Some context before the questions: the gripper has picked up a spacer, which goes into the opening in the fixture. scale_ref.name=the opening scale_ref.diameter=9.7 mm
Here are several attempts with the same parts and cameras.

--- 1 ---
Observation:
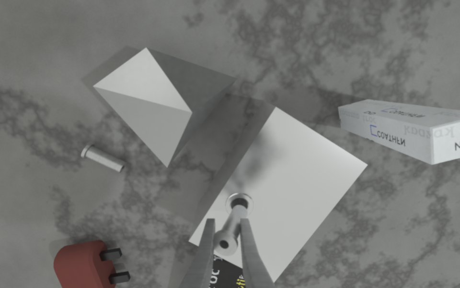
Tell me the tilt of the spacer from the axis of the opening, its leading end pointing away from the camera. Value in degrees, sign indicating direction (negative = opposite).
2
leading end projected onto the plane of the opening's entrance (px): (239, 206)
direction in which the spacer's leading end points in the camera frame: [0.29, -0.24, 0.93]
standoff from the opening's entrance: 6.0 mm

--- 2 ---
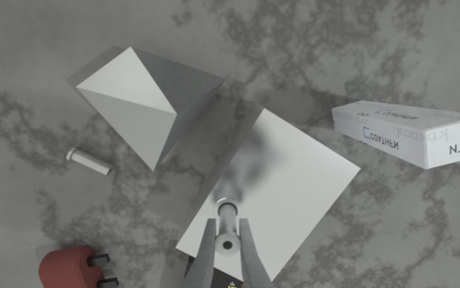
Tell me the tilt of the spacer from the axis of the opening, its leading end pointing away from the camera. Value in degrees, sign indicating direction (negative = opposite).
0
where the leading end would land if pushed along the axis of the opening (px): (227, 211)
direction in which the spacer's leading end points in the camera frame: [-0.01, -0.25, 0.97]
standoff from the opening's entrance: 0.2 mm

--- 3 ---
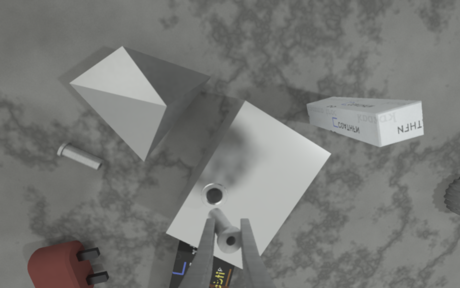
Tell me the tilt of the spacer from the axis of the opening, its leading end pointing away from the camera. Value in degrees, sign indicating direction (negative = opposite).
6
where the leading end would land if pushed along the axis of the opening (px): (215, 203)
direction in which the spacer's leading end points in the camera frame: [-0.30, -0.11, 0.95]
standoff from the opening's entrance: 13.5 mm

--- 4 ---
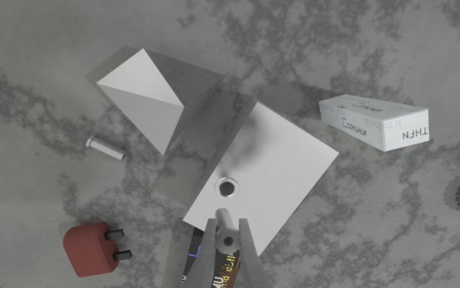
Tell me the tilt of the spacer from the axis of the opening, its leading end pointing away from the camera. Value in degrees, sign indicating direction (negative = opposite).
10
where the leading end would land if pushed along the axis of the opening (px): (223, 192)
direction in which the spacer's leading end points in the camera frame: [-0.13, -0.11, 0.99]
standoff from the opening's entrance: 25.1 mm

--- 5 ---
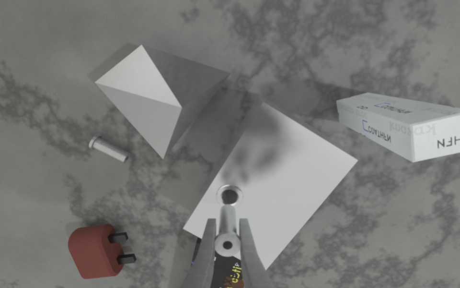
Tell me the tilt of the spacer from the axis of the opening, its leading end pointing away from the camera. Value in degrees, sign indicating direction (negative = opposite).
3
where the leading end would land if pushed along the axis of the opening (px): (229, 200)
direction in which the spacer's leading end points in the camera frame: [-0.01, -0.25, 0.97]
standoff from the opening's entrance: 11.7 mm

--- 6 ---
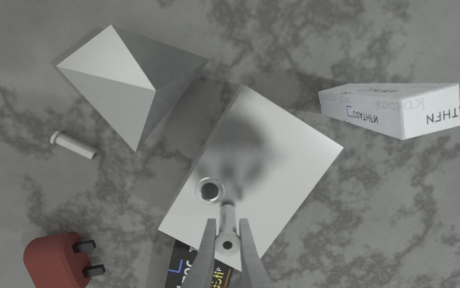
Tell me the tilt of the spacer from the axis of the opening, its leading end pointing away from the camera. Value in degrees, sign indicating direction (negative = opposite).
0
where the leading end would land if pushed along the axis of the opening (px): (227, 210)
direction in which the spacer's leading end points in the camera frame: [-0.01, -0.25, 0.97]
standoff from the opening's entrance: 1.5 mm

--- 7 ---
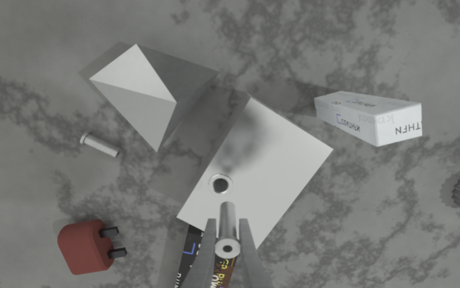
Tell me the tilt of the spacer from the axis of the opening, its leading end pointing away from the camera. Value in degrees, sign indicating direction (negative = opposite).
-7
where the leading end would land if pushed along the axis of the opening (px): (227, 186)
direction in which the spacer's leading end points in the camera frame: [-0.01, -0.40, 0.92]
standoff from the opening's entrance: 24.6 mm

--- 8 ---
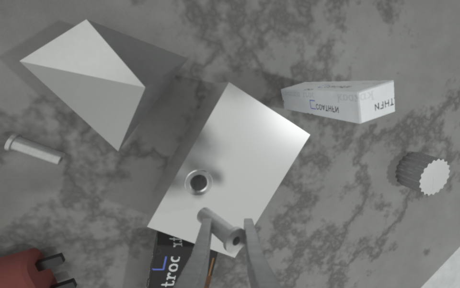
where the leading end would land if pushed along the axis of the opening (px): (200, 203)
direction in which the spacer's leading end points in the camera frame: [-0.61, -0.18, 0.77]
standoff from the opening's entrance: 12.9 mm
